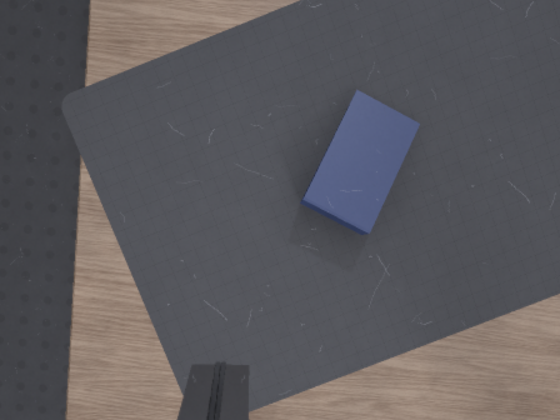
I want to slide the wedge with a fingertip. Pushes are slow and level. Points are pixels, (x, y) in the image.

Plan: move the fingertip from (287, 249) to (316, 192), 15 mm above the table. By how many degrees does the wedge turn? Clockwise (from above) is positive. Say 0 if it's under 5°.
9

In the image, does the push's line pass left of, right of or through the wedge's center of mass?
Left of it

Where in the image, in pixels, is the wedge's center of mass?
(354, 176)

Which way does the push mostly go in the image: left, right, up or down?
up
